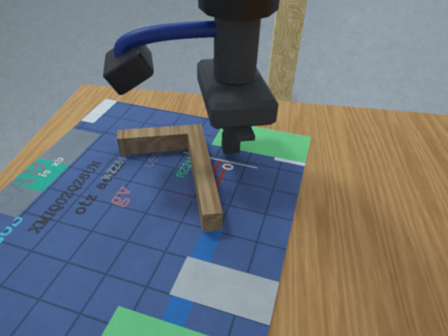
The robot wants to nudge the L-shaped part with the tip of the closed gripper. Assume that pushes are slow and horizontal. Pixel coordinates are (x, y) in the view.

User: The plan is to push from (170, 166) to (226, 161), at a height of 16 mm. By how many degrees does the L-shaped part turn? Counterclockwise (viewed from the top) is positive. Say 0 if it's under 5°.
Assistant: 17
